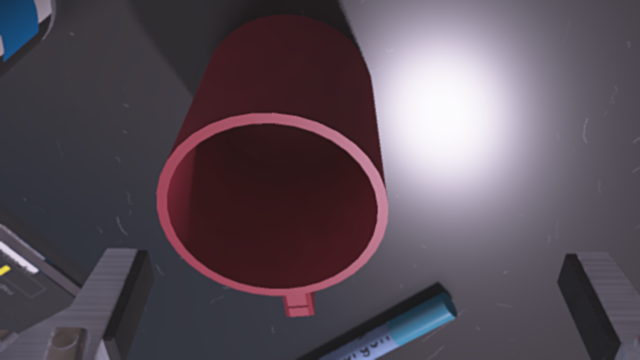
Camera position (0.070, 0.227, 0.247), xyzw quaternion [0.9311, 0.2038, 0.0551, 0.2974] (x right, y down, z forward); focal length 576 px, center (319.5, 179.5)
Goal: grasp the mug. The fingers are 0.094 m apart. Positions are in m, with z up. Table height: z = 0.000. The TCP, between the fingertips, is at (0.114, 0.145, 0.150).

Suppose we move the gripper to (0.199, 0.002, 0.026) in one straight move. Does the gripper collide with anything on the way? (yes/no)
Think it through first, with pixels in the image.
Path of the gripper's tip: (354, 265) to (371, 327)
Height above the table: 0.150 m to 0.026 m
Nothing is in the way.
Answer: no

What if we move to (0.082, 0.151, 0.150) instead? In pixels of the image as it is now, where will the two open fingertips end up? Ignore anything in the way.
(11, 200) and (452, 203)

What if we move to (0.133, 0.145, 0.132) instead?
(239, 240) and (598, 243)

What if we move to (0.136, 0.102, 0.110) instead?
(214, 287) and (494, 289)

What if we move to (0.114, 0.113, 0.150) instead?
(120, 345) and (482, 348)
